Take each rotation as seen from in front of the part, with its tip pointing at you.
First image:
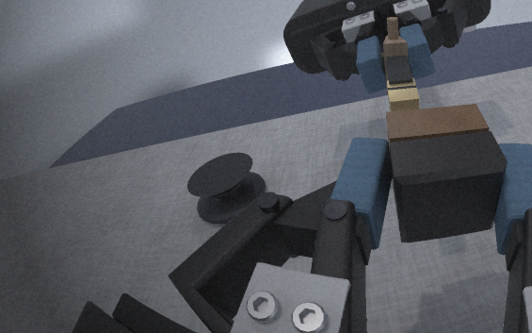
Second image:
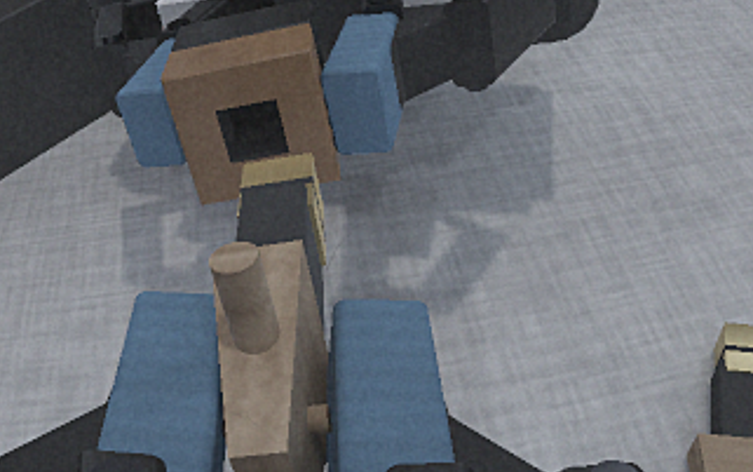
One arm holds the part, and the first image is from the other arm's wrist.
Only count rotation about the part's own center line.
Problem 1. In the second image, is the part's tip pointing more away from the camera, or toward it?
Away
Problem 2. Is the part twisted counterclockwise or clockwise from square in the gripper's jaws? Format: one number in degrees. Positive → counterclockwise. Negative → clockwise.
-13.1
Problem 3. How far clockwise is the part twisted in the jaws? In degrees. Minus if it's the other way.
13.1
